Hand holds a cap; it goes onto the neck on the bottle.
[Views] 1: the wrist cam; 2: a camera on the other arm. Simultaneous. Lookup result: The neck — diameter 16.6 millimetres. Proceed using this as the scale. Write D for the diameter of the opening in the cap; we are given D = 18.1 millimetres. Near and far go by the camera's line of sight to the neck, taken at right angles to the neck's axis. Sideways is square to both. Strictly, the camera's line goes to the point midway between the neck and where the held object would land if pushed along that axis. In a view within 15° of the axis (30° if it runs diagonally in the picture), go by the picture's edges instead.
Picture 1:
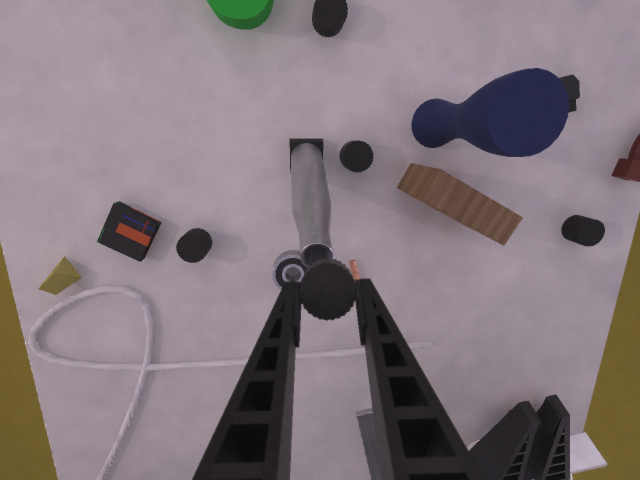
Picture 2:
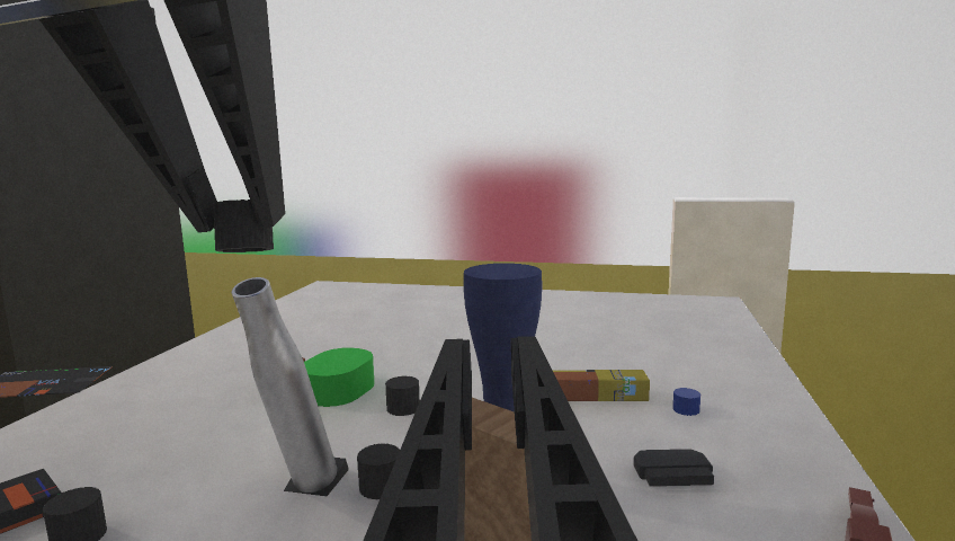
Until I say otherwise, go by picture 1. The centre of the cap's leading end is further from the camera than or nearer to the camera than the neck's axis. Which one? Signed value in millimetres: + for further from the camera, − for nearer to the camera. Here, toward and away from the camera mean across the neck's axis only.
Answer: 0.9

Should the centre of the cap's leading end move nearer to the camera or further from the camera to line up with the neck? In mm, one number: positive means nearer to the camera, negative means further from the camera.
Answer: 0.9

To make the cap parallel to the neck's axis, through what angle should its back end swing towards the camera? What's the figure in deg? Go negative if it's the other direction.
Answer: -33

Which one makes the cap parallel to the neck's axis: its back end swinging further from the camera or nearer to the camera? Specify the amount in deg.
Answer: 33° further

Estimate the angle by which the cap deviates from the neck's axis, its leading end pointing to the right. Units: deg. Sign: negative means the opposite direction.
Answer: 2

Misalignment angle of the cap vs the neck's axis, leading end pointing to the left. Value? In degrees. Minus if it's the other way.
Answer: -2
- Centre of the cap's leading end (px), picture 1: [328, 283]
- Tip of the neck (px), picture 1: [316, 256]
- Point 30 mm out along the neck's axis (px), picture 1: [321, 299]
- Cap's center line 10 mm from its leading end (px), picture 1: [327, 287]
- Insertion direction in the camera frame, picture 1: [-0.07, -0.58, 0.81]
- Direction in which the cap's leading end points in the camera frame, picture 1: [0.03, -0.05, 1.00]
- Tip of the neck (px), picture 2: [250, 286]
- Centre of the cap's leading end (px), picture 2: [244, 249]
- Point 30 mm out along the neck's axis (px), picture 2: [229, 227]
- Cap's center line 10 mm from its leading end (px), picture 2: [243, 226]
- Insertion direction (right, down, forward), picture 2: [0.09, 0.85, 0.52]
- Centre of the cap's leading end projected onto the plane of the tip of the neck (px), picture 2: [257, 287]
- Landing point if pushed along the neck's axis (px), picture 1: [324, 257]

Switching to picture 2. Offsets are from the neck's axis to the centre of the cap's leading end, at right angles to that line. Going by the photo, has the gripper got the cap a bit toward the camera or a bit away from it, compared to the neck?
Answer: A bit toward the camera, 2.8 mm.

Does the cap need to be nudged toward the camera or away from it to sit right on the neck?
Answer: Away from it
